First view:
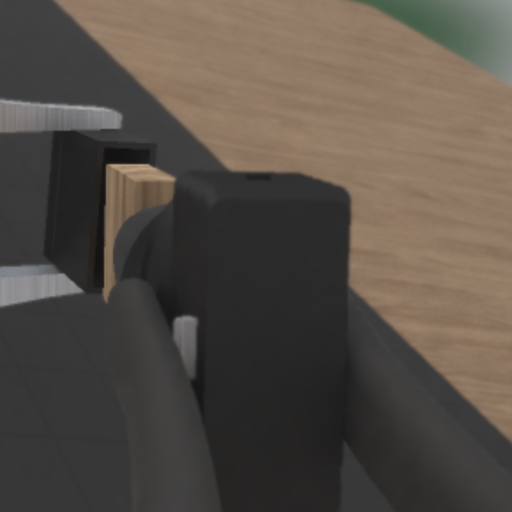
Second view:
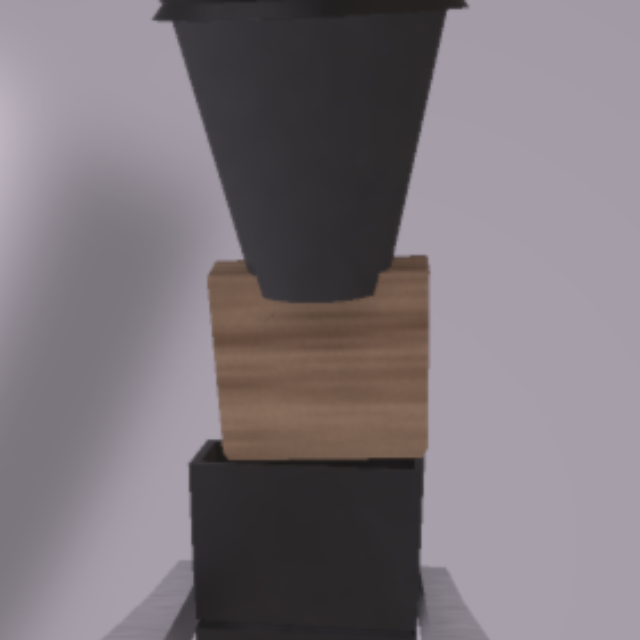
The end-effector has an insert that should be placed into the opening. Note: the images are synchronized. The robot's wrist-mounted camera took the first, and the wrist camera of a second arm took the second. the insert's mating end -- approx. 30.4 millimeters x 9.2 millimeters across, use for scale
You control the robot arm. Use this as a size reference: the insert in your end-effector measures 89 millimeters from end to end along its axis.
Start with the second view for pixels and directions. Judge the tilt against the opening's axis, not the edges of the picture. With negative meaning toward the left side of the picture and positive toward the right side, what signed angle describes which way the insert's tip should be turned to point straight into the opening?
-3°
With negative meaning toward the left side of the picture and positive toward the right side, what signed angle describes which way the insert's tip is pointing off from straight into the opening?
+3°
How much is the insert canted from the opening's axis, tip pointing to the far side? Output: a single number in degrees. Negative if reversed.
8
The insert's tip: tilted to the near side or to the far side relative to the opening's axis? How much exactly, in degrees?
far side, 8°
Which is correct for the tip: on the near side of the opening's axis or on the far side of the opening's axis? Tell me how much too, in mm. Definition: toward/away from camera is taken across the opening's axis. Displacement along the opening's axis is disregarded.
0 mm
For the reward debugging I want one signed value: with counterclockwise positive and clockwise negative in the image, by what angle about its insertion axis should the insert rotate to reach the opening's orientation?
-3°
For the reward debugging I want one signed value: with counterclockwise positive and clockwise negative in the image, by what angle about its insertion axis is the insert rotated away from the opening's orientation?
3°
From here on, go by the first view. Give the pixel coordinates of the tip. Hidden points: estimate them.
(124, 230)
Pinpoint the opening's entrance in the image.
(121, 218)
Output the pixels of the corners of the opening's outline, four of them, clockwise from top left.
(104, 147), (150, 149), (138, 288), (92, 287)
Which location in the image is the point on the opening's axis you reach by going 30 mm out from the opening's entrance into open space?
(176, 252)
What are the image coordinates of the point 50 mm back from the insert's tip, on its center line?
(190, 286)
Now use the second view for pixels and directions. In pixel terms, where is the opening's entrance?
(310, 455)
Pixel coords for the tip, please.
(326, 447)
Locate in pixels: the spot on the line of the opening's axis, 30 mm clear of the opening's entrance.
(310, 252)
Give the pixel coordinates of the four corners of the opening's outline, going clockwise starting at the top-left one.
(214, 442), (415, 449), (414, 469), (200, 461)
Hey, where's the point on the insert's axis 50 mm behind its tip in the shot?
(312, 91)
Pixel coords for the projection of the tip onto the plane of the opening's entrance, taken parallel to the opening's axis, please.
(326, 454)
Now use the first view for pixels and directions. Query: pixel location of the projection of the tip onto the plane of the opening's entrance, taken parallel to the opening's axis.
(122, 229)
